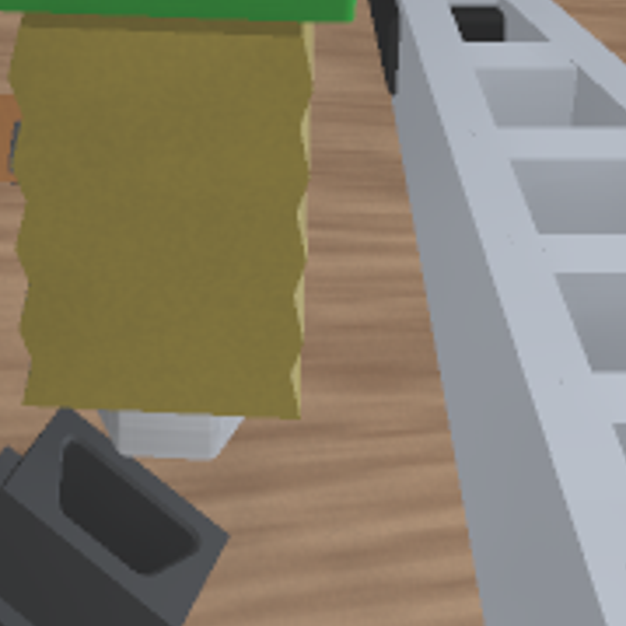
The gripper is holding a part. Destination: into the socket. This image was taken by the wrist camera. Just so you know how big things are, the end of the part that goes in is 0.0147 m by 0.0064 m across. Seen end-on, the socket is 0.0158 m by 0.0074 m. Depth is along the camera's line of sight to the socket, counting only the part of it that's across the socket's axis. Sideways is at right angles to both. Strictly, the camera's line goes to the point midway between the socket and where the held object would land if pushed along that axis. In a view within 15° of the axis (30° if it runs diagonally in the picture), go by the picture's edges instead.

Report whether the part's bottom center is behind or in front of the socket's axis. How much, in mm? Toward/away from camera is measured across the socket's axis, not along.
5.4 mm behind
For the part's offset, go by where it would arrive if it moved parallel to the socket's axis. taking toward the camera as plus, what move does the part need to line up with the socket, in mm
+5.4 mm
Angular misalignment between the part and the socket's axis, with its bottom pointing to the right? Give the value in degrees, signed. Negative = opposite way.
29
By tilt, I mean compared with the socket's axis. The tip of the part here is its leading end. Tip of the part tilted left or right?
Right
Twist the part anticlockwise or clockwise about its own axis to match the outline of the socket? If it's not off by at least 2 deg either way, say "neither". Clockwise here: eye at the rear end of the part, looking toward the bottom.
Clockwise
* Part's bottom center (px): (168, 434)
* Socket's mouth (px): (119, 512)
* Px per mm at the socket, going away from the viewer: 8.7
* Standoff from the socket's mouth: 6.6 mm
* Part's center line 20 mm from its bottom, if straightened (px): (265, 320)
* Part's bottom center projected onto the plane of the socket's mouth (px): (139, 469)
